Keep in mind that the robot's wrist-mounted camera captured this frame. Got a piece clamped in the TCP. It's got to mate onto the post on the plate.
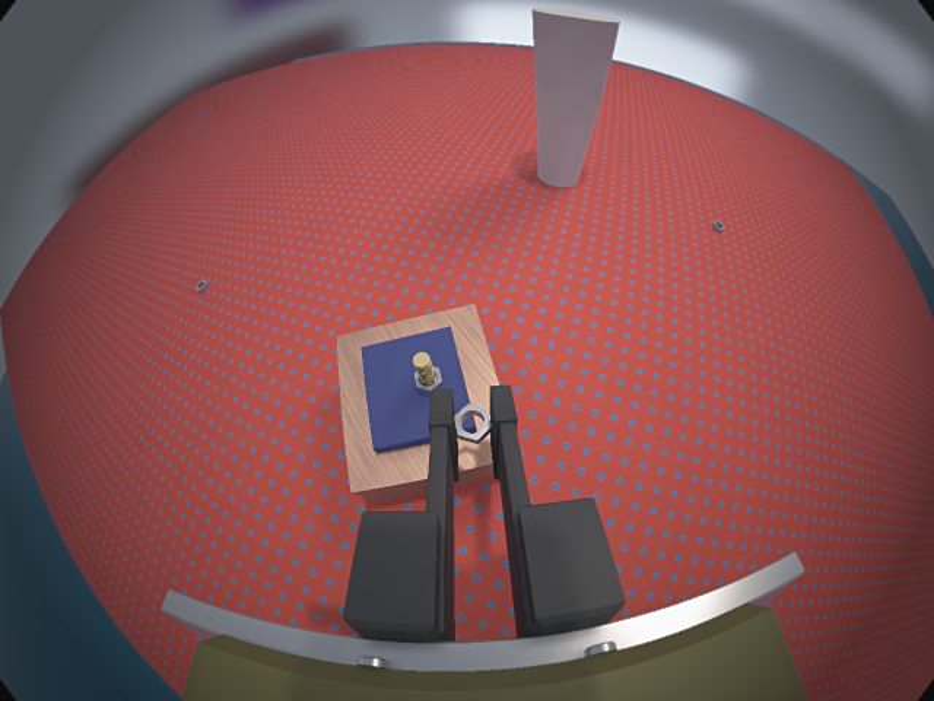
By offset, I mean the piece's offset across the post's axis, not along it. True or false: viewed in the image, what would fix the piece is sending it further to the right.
False

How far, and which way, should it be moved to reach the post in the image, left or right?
10 mm left

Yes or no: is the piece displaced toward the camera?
Yes
